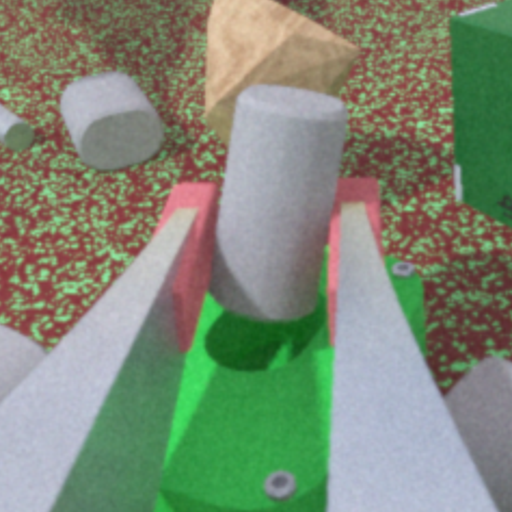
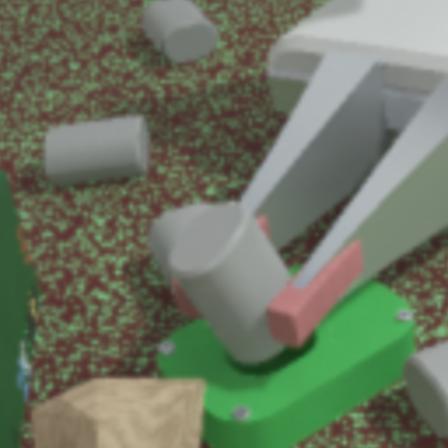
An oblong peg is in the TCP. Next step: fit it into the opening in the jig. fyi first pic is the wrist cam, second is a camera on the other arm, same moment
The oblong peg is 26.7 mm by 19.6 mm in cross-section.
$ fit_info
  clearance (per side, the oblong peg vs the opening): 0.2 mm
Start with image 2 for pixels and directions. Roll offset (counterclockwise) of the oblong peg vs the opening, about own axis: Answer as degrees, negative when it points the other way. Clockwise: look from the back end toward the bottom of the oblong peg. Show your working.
Across its bottom, its midline runs from [249, 362] to [289, 295]
Matched to the opening, that would run from [238, 358] to [300, 299]
So it's rolled about 21° counterclockwise
So: 21
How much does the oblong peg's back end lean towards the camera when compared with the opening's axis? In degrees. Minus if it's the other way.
3
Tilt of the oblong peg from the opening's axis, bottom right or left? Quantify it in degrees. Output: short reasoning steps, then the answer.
Bottom at [269, 328]
30 mm back along its center line: [218, 254]
If it were straight, that would be at [256, 239]
The difference has a component of 39.3 px left
At about 3.9 px/mm, that's 39.3 / 3.9 = 10.1 mm
Its back end leans asin(10.1 / 30) = 20° that way, so its bottom points right
So: Right, 20°
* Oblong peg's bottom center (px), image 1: [262, 294]
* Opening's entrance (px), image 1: [267, 323]
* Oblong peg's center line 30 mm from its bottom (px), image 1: [288, 135]
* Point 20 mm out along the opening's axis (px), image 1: [255, 229]
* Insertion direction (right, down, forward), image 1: [0.09, 0.93, 0.35]
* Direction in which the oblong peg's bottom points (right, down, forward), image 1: [-0.16, 0.98, 0.12]
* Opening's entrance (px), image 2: [271, 345]
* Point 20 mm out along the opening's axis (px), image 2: [263, 289]
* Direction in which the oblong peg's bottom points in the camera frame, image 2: [0.40, 0.58, 0.71]
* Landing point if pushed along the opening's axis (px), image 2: [272, 345]
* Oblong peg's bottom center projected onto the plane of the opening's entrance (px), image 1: [266, 323]
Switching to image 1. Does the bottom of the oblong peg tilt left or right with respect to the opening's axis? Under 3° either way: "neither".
Left
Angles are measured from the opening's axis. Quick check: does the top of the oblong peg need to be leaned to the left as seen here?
Yes.
